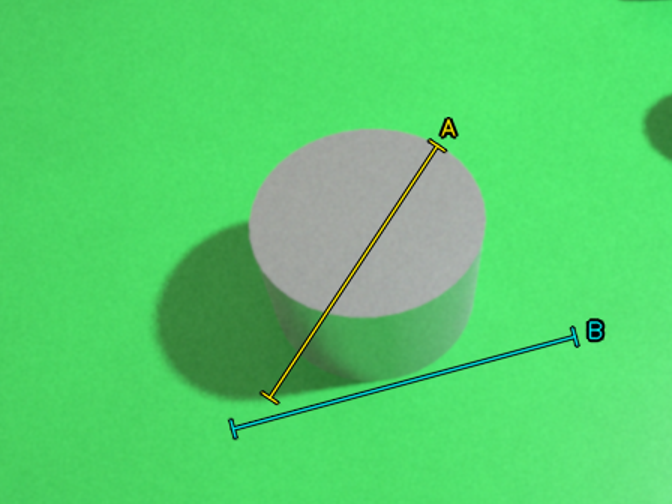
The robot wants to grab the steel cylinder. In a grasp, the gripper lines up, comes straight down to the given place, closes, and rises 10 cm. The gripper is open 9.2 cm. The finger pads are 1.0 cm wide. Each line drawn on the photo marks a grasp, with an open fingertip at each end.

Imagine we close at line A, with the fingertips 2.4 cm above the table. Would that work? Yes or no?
Yes
